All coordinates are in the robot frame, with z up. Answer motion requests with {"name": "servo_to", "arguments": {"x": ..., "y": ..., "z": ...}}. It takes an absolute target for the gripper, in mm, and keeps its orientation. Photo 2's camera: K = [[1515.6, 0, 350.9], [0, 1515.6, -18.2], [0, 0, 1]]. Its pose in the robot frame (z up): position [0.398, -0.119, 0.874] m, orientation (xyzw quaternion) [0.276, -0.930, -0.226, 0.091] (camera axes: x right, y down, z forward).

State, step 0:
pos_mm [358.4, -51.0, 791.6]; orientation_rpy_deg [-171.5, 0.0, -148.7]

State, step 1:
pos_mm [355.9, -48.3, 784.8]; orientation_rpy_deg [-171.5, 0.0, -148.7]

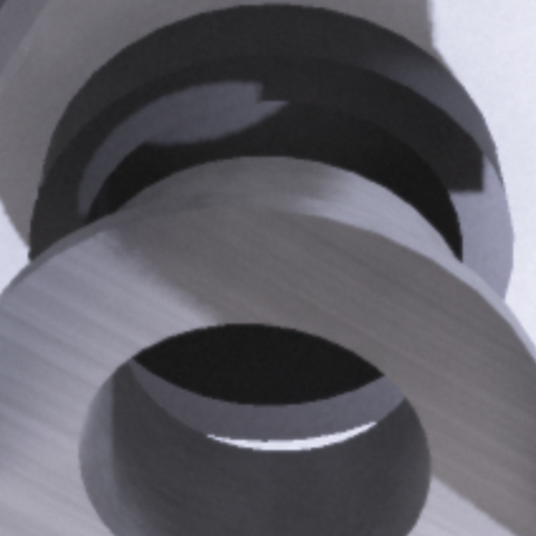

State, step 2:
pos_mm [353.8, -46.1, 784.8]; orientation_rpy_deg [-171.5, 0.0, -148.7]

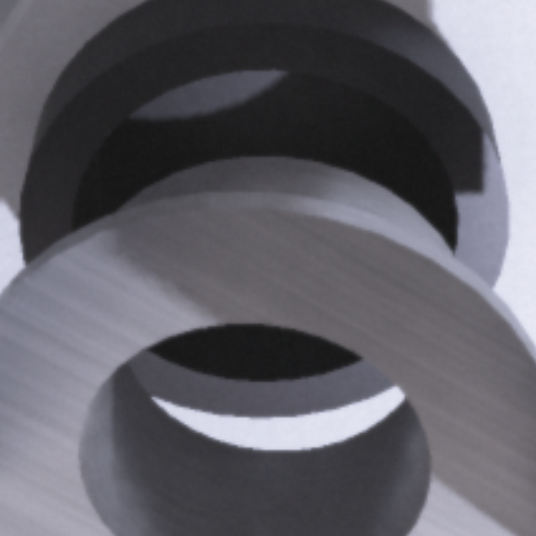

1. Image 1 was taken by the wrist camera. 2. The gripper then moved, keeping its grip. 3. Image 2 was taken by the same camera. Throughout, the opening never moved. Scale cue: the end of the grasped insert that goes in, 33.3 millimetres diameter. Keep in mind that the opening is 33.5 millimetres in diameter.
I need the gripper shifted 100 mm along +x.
{"name": "servo_to", "arguments": {"x": 453.8, "y": -46.1, "z": 784.8}}

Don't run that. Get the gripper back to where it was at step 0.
{"name": "servo_to", "arguments": {"x": 358.4, "y": -51.0, "z": 791.6}}
